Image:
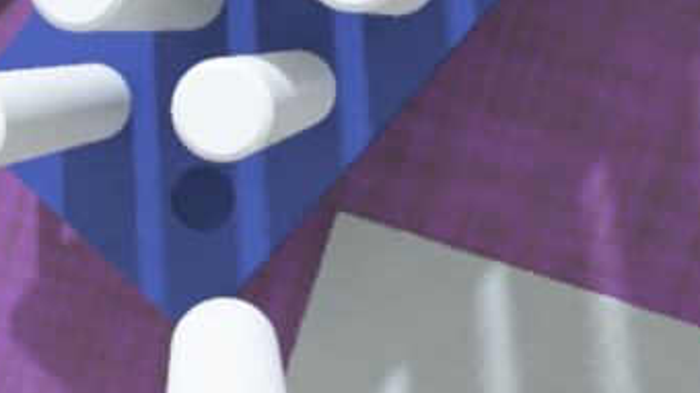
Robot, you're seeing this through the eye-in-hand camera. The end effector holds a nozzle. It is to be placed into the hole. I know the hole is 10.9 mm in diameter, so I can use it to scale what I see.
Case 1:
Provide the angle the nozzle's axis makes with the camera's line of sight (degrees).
13 deg
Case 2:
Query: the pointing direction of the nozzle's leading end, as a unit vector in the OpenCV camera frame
[0.00, -0.16, 0.99]
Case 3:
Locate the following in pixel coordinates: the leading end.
(222, 299)
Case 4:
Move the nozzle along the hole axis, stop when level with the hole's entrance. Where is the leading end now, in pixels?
(277, 250)
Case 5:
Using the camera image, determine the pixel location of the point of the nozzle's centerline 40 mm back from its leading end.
(226, 378)
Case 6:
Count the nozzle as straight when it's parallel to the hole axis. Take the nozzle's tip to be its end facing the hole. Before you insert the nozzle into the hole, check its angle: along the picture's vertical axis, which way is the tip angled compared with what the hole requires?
Up
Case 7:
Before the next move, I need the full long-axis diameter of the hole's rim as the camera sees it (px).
66 px
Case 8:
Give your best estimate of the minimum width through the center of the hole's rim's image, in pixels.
64 px
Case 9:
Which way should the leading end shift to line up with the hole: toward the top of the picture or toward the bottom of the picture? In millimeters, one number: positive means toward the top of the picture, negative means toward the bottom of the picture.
8.3
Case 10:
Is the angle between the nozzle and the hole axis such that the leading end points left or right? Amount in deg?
Left, 12 deg
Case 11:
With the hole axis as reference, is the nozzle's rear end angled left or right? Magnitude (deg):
Right, 12 deg
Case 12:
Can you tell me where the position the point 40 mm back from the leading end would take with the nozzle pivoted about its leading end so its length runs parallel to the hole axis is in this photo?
(152, 362)
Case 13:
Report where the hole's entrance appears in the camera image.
(202, 198)
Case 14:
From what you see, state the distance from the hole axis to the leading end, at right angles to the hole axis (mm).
14.9 mm
